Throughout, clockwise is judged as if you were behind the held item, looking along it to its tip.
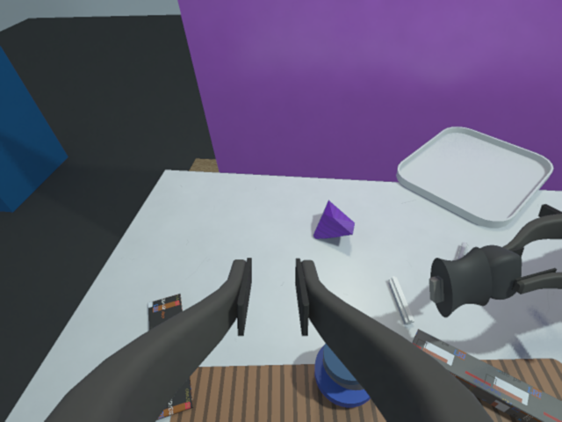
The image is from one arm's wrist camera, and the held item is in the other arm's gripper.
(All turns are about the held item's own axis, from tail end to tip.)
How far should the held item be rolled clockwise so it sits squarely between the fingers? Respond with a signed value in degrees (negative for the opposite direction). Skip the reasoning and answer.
-12
